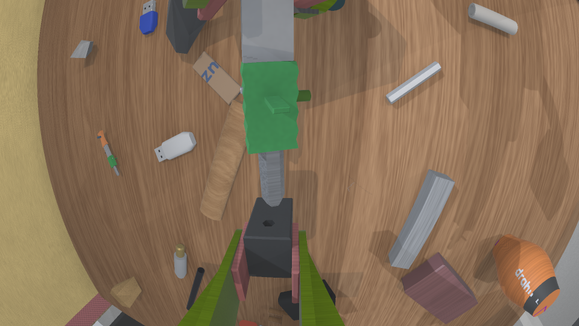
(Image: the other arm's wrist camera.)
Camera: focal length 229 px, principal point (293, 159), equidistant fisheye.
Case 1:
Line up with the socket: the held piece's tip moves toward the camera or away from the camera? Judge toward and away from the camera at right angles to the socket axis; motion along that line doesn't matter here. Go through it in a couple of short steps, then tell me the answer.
Leading end at (273, 202), socket at (268, 223)
Gap along the axis ≈ 25.5 mm
Pushed straight in, it lands at (279, 297)
Its miss has a component of 72.9 px toward the camera
Scale that way ≈ 2.33 px/mm
Offset = 72.9 / 2.33 = 31.3 mm
Answer: away
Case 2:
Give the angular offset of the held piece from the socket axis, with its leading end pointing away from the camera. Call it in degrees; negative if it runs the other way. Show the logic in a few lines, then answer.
If it were straight, the held piece would be seen about 61° from end-on
It's seen about 51° from end-on
Its rear end leans 61 - 51 = 10° toward the camera, so its leading end points away from the camera
Answer: 10
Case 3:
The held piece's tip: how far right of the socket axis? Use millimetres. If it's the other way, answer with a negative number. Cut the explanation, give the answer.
1.4
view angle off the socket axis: 56 degrees
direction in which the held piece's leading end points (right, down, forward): [0.00, 0.88, 0.47]
